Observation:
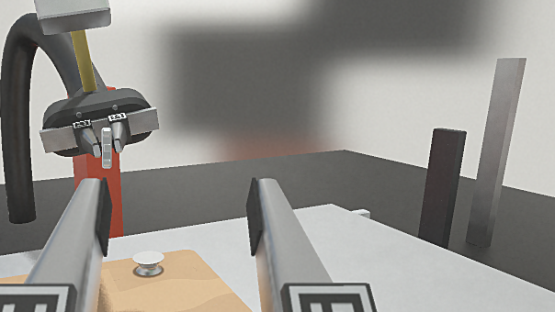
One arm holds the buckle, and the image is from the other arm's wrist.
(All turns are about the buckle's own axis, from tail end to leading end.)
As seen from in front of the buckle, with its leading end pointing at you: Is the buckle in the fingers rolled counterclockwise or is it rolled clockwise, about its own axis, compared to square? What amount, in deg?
Clockwise, 13 degrees

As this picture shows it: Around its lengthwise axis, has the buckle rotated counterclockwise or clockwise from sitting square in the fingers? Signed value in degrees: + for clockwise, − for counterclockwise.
13
